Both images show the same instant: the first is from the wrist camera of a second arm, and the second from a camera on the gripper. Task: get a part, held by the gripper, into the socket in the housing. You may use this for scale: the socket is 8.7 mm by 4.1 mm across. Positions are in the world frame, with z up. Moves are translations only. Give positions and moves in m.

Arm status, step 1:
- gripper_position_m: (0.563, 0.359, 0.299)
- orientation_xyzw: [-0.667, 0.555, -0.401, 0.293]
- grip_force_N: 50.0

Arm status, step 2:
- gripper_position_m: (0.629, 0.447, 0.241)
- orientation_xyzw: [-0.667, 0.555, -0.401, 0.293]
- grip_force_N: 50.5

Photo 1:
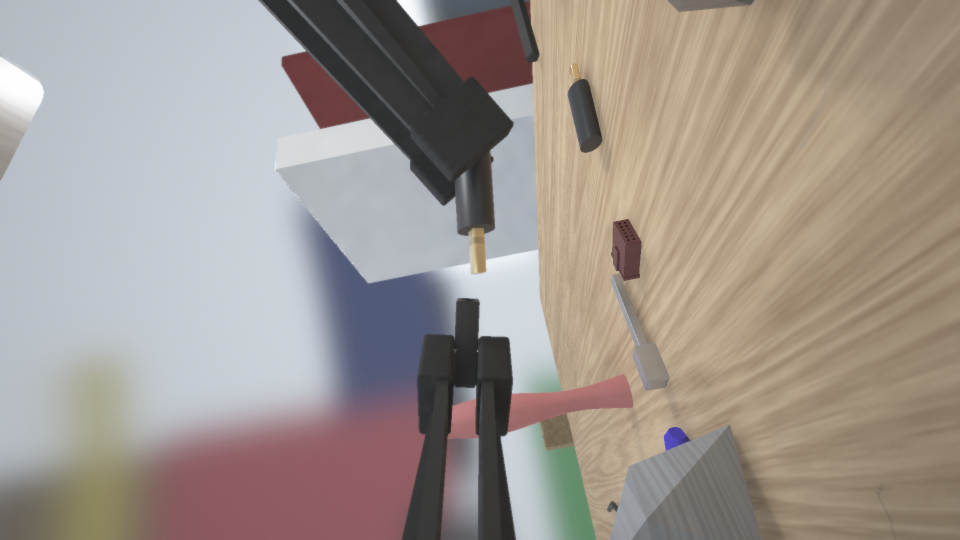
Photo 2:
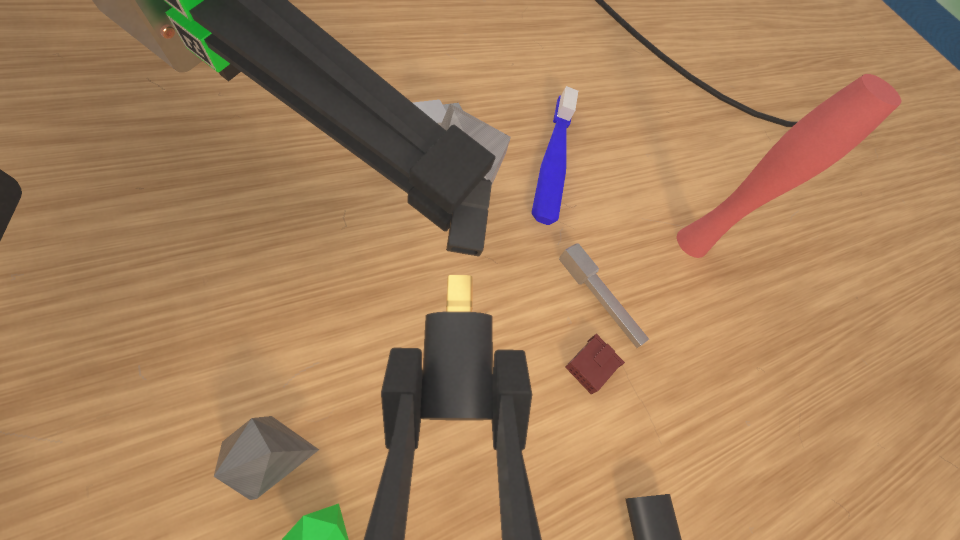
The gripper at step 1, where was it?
(0.563, 0.359, 0.299)

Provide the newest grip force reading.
50.5 N

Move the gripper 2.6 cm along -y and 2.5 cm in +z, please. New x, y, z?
(0.629, 0.421, 0.266)
